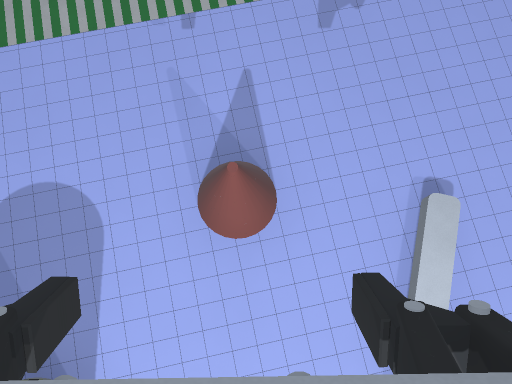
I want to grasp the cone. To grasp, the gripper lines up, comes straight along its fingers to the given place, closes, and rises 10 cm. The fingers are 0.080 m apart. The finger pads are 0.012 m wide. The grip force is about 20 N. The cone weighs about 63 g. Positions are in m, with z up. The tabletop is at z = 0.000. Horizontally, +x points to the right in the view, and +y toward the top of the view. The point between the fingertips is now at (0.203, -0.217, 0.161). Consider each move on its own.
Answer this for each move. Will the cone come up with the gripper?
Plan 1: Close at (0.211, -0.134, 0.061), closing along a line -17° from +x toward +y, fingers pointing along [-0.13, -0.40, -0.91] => No
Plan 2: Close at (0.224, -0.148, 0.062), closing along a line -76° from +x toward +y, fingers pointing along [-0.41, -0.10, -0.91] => No
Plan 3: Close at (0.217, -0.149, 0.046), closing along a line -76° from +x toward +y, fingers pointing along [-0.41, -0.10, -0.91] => No
